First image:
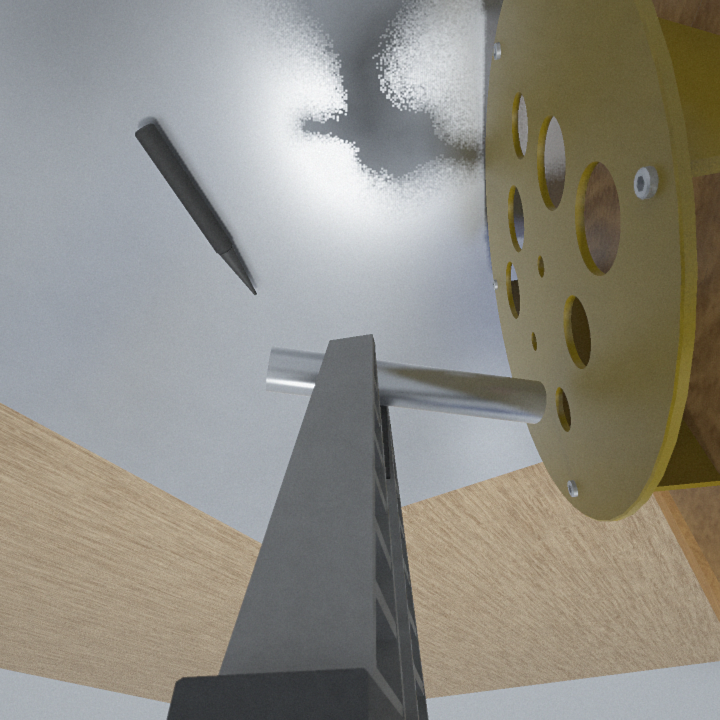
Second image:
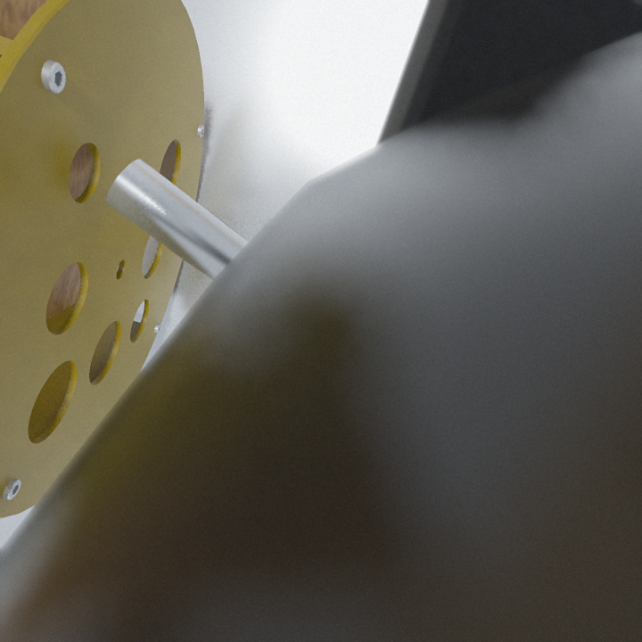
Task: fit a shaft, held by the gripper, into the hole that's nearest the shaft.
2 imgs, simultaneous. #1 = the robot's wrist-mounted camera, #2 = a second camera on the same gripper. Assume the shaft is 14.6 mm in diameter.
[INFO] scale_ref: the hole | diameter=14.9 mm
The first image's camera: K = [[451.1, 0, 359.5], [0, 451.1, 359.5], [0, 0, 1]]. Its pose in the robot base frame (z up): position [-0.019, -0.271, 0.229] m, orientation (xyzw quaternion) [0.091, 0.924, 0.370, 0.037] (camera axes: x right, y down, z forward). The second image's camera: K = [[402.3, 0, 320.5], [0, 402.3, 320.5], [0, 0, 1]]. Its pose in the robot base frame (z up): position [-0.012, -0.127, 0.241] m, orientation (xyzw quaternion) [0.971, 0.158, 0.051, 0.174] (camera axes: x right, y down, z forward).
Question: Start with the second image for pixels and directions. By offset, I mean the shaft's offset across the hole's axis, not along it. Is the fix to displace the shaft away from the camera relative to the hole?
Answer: No

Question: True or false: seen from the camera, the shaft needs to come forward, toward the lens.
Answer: True

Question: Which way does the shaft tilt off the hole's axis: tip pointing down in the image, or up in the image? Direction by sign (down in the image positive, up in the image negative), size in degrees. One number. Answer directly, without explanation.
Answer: -20.6

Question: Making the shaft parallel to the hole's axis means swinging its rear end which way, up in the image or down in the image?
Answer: up

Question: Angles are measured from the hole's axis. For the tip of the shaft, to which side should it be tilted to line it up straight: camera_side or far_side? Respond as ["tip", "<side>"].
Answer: ["tip", "far_side"]

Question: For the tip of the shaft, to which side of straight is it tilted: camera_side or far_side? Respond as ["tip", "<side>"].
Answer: ["tip", "camera_side"]

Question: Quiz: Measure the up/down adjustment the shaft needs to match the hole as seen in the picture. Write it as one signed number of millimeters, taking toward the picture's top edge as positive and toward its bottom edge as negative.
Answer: -1 mm

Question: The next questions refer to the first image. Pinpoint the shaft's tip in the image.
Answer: (535, 402)

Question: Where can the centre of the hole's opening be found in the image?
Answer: (562, 409)

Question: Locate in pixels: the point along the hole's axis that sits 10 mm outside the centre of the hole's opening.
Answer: (531, 413)

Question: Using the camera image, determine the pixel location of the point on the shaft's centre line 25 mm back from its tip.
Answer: (464, 393)

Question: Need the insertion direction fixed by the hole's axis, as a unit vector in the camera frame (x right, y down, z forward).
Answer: [0.98, -0.14, -0.14]

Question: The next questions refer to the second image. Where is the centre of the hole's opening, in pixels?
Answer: (85, 173)

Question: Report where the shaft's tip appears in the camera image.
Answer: (125, 182)

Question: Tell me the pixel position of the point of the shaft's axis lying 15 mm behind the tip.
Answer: (174, 219)

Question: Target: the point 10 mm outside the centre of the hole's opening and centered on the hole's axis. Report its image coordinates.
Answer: (127, 187)

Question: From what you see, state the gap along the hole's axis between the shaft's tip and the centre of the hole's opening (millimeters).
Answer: 8

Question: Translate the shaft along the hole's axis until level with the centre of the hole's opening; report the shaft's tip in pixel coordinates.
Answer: (94, 172)

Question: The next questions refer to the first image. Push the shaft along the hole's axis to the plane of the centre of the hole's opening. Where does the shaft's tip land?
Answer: (558, 399)
